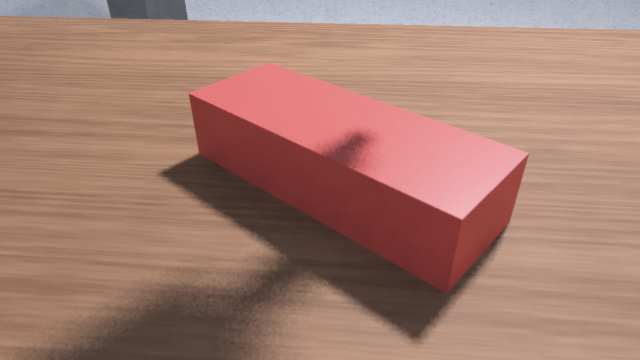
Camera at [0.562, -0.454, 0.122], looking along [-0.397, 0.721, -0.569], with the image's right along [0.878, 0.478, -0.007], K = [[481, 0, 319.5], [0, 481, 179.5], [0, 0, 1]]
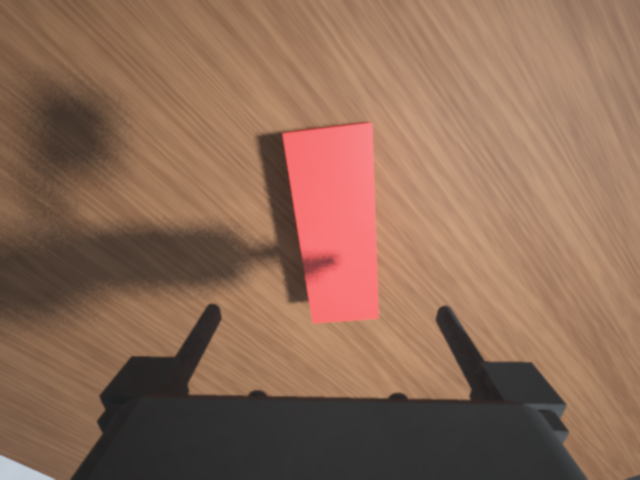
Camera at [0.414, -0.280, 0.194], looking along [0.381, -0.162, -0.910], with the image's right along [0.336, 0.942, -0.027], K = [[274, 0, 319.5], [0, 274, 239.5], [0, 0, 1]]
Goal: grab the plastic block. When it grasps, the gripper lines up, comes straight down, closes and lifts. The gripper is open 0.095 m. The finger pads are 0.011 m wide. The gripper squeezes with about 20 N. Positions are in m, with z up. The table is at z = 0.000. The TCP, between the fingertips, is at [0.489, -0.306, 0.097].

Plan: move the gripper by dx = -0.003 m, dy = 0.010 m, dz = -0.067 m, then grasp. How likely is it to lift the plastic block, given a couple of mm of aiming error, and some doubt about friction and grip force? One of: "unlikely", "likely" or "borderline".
borderline

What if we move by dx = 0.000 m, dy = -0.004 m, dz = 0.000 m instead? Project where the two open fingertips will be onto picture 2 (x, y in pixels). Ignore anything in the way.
[214, 314] and [427, 316]

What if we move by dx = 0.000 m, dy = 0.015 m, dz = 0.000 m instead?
[251, 303] and [471, 305]

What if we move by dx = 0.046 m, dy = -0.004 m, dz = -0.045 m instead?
[272, 321] and [416, 323]

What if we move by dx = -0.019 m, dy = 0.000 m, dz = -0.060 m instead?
[241, 225] and [395, 225]

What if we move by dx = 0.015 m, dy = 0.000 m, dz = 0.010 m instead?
[229, 354] and [451, 357]

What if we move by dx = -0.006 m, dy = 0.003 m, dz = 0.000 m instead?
[221, 300] and [441, 302]

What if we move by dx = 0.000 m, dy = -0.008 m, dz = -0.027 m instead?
[225, 284] and [402, 285]

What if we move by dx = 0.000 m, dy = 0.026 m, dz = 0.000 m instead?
[275, 297] and [499, 299]
